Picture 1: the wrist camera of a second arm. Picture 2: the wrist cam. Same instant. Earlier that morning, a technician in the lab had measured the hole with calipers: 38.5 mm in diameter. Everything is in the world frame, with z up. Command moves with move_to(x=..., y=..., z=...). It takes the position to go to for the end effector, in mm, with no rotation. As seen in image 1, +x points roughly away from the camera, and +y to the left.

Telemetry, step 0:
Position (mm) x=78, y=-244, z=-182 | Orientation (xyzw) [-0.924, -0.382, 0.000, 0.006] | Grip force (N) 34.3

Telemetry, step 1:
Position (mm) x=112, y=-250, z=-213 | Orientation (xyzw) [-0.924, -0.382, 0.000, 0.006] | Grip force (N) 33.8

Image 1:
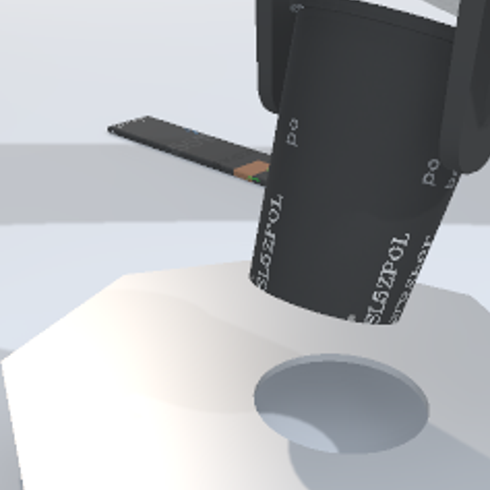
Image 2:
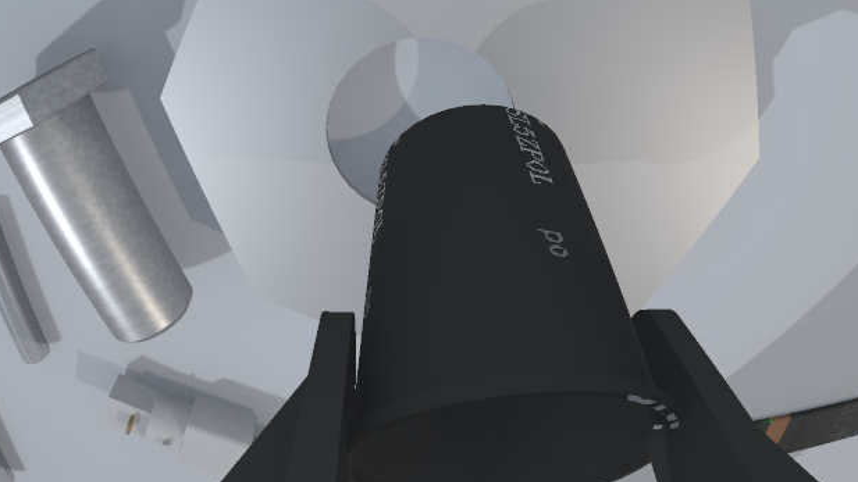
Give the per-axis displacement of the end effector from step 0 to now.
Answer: x=34, y=-6, z=-31
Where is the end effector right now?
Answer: x=112, y=-250, z=-213
